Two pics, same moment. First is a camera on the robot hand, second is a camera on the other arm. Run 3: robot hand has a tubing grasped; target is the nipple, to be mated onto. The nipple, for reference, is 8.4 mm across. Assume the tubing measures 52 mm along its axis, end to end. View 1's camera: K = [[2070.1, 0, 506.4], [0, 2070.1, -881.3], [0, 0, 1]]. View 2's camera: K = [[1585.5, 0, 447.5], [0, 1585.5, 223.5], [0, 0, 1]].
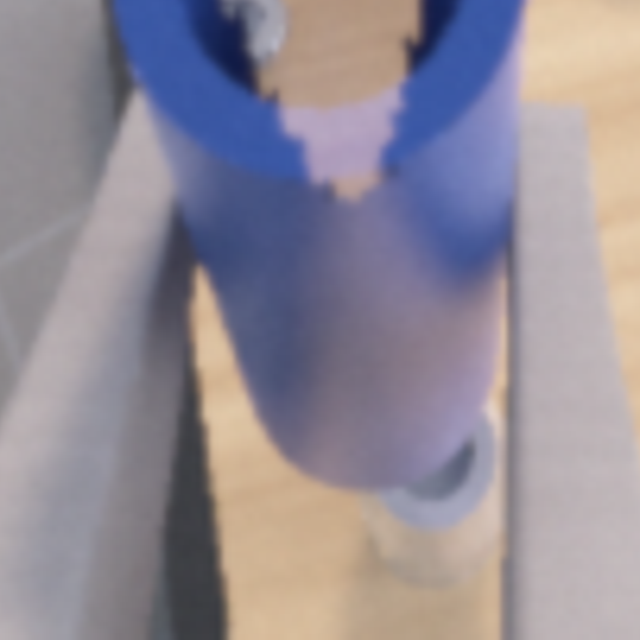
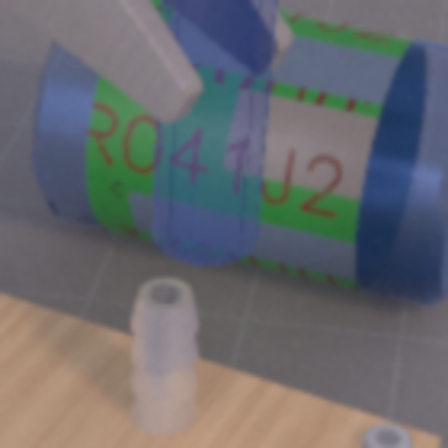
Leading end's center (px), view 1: (370, 341)
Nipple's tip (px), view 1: (432, 452)
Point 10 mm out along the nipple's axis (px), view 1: (431, 422)
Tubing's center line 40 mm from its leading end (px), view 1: (338, 77)
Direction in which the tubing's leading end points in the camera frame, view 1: [-0.02, 0.67, 0.74]
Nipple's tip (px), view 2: (165, 293)
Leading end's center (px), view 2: (205, 235)
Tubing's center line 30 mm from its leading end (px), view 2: (219, 15)
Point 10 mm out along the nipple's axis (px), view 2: (166, 226)
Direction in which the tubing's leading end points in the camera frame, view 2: [-0.14, 0.81, 0.57]
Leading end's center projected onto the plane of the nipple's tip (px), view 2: (203, 294)
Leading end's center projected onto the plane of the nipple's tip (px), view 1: (375, 372)

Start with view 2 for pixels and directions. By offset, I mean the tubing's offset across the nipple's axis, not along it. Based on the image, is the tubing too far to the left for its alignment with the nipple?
No

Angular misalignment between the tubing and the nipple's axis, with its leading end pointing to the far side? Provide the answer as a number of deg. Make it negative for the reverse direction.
1.3
